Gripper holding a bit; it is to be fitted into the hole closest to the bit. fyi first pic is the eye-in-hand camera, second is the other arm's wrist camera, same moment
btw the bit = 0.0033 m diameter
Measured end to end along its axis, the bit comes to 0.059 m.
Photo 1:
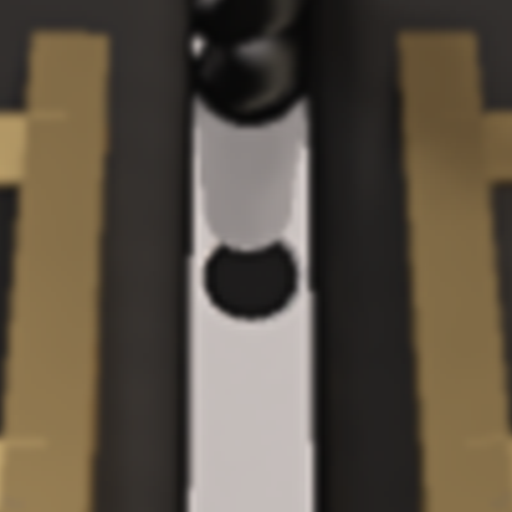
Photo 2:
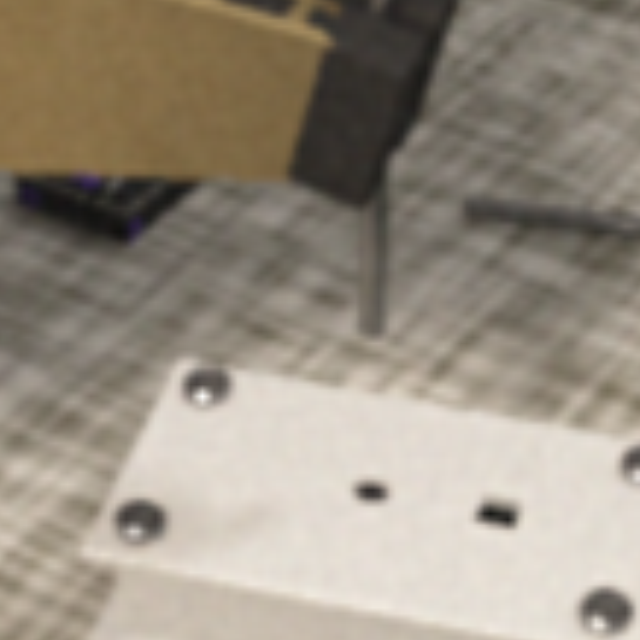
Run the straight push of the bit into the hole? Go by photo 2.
Yes. It's lined up and straight, so guide it straight in.
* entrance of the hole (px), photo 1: [249, 275]
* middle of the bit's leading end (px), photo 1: [247, 210]
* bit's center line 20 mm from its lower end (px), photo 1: [249, 112]
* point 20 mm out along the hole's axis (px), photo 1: [252, 213]
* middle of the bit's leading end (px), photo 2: [372, 332]
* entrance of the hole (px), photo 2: [372, 488]
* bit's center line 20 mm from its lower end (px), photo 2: [375, 183]
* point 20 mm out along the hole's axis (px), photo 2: [374, 353]
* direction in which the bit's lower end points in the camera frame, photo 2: [0.02, 0.74, 0.68]
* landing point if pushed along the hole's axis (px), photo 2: [370, 486]
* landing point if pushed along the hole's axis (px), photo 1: [245, 281]
